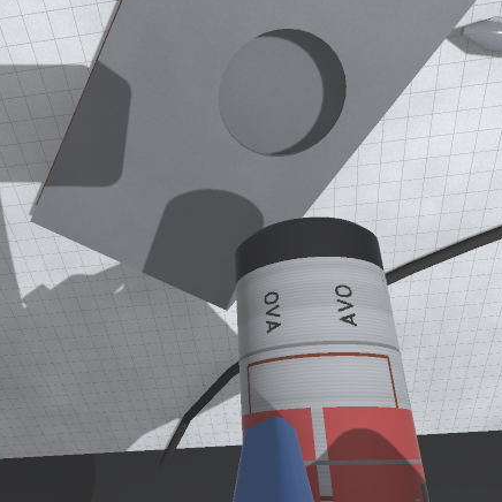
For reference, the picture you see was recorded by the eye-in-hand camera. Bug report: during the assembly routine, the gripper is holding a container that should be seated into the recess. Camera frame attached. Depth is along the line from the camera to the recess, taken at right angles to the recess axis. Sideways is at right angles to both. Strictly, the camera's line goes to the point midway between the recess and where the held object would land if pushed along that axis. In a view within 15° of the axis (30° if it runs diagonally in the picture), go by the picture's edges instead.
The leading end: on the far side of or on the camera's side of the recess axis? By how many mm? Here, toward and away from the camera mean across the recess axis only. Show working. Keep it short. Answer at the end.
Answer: Leading end at x=303, y=246, recess at x=281, y=97
Gap along the axis ≈ 55.6 mm
Pushed straight in, it lands at x=279, y=156
Its miss has a component of 54.2 px away from the camera
Scale that way ≈ 2.86 px/mm
Offset = 54.2 / 2.86 = 19.0 mm
=> 19.0 mm to the far side
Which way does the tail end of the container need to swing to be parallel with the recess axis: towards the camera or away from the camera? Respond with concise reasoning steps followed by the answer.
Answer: If it were straight, the container would be seen about 35° from end-on
It's seen about 66° from end-on
Its tail end leans 66 - 35 = 31° away from the camera, so its leading end points towards the camera
=> towards
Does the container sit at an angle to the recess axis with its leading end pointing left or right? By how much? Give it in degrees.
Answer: 9 deg right
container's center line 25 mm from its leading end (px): x=315, y=349
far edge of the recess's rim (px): x=298, y=152
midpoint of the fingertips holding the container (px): x=337, y=489
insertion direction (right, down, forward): [0.03, -0.54, 0.84]
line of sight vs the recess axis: 17 deg
